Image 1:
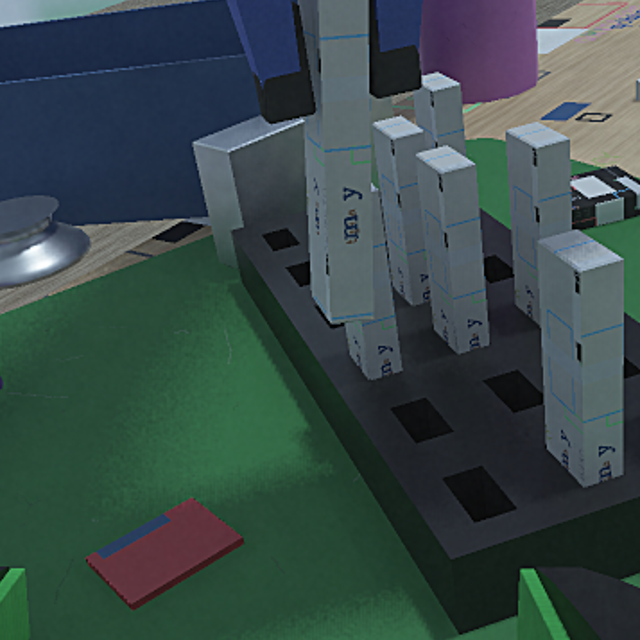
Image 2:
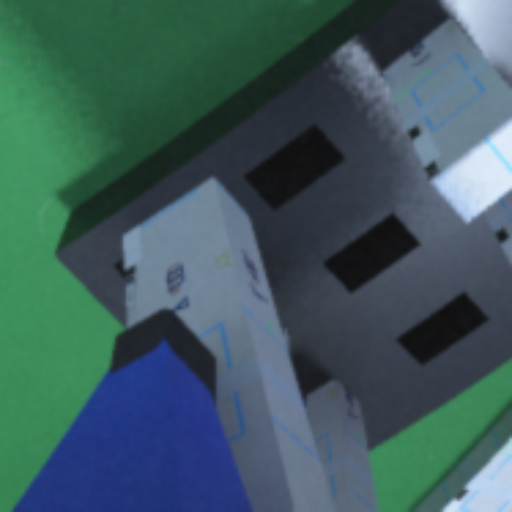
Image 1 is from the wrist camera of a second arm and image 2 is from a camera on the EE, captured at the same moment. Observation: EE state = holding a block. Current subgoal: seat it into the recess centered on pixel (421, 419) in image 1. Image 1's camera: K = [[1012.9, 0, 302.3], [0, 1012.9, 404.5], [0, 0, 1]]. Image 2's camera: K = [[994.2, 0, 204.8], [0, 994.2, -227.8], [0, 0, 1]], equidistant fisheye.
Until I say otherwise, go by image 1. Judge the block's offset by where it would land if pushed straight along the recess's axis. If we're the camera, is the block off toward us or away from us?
toward us

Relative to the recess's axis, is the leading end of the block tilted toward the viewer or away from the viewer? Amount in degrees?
Toward, 5.4 degrees

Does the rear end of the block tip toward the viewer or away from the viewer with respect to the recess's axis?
Away

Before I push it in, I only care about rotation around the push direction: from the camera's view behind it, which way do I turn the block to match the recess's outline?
Counterclockwise

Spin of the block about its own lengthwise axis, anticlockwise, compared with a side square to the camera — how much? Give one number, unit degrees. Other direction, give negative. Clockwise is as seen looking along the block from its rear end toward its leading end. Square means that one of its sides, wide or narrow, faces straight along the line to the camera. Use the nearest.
14.1
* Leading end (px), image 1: (341, 308)
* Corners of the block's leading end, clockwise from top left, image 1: (314, 298), (350, 293), (371, 319), (332, 324)
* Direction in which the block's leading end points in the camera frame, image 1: [0.05, 0.89, 0.45]
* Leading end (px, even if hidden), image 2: (185, 225)
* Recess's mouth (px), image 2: (294, 168)
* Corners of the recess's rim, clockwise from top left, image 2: (242, 176), (315, 123), (346, 159), (274, 211)
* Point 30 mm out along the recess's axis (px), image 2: (303, 239)
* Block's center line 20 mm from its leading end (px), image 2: (197, 298)
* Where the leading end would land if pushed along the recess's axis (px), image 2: (197, 132)
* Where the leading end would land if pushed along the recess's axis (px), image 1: (366, 461)

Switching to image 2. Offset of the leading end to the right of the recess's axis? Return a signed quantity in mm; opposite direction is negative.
-18
